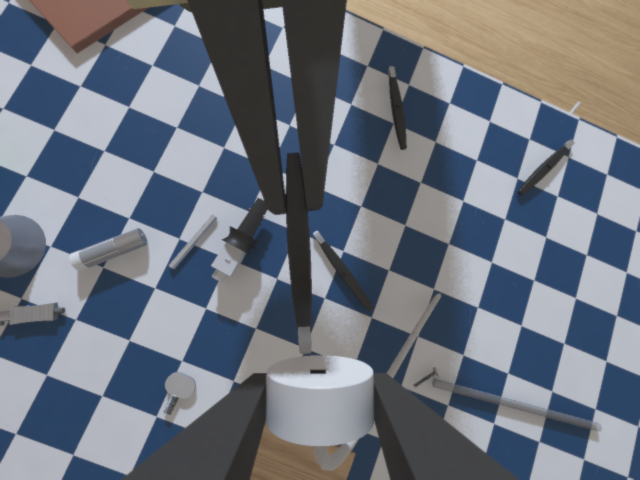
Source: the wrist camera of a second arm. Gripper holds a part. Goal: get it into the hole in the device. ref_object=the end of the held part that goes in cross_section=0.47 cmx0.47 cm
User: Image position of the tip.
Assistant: (305, 352)
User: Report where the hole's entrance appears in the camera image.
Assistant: (317, 371)
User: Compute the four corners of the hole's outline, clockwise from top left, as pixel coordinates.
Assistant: (310, 369), (325, 369), (326, 374), (309, 374)
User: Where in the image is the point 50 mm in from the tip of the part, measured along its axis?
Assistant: (297, 225)
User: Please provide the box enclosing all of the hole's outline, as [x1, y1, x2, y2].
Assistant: [309, 369, 326, 374]
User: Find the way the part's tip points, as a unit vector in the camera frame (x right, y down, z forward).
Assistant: [0.06, 1.00, 0.00]
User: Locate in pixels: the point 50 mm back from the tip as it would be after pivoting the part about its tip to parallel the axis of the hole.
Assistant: (306, 226)
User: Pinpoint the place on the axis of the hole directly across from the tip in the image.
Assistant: (317, 365)
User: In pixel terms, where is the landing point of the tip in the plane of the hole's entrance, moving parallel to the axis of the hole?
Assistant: (305, 357)
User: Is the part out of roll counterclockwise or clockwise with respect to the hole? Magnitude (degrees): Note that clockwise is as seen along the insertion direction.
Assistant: Unclear from this view: probably between 19° clockwise and 20° counterclockwise. I'd look again from closer, or from another side.
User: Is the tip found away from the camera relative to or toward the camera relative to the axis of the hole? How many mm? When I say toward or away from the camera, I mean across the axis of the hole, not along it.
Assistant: away, 18.1 mm
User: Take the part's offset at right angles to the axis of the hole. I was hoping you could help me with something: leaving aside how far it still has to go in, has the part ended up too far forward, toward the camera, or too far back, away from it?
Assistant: back
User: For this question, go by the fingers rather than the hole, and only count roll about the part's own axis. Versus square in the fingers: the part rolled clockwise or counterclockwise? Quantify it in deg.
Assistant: Can't tell exactly from this view: probably between 7° clockwise and 33° counterclockwise. I'd look again from closer, or from another side.
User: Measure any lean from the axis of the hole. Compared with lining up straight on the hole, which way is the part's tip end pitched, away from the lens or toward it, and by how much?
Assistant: Away from the lens, 6°
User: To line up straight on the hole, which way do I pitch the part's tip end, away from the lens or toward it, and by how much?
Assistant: Toward the lens, 6°
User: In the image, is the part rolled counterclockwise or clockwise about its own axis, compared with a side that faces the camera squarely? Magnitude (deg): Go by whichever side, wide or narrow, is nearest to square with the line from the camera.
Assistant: Can't tell exactly from this view: probably between 29° clockwise and 10° counterclockwise. A closer look or another angle would help.
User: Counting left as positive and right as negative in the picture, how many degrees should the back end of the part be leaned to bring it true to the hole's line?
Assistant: -4°
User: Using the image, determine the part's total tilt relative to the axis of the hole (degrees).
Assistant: 7°
